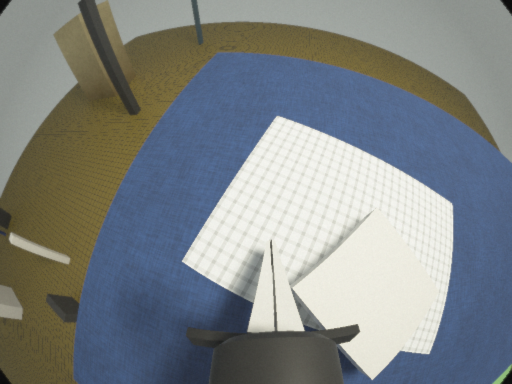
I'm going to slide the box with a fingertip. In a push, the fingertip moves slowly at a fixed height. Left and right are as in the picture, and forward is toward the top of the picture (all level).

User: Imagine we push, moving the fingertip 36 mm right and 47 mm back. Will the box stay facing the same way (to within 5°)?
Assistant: No

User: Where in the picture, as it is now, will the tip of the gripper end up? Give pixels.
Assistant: [316, 298]

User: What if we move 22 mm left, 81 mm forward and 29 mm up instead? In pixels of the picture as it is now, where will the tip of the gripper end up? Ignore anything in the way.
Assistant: [244, 143]

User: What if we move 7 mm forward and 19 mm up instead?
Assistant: [271, 229]

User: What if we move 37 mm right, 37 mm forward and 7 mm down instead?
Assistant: [308, 205]
